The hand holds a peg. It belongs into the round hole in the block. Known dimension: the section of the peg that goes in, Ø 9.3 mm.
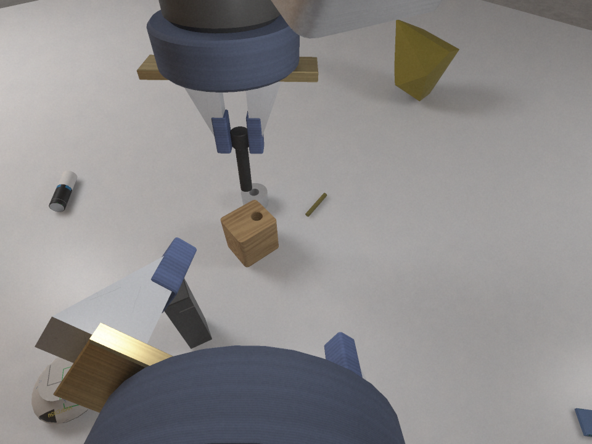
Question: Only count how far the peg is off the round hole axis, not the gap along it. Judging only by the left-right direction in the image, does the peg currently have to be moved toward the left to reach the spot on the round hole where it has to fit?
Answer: No

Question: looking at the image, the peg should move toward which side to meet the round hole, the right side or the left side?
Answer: the right side

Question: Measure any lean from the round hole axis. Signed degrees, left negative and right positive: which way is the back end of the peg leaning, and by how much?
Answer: +2.2°

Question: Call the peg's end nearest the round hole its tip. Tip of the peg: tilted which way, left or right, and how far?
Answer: 2.2° to the left

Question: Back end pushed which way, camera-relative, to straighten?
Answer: Toward the camera.

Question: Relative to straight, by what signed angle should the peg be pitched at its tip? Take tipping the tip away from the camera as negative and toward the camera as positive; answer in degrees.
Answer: -3.5°
